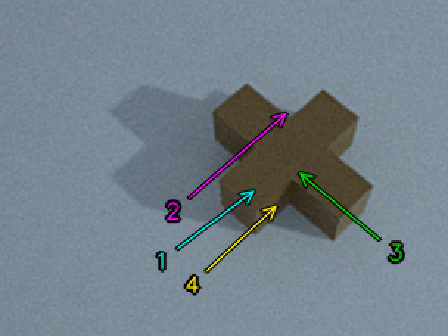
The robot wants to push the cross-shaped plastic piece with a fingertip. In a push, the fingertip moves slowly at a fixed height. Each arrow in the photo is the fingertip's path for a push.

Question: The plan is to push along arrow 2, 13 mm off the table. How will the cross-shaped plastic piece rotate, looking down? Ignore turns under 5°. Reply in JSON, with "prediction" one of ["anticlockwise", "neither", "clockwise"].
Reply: {"prediction": "clockwise"}
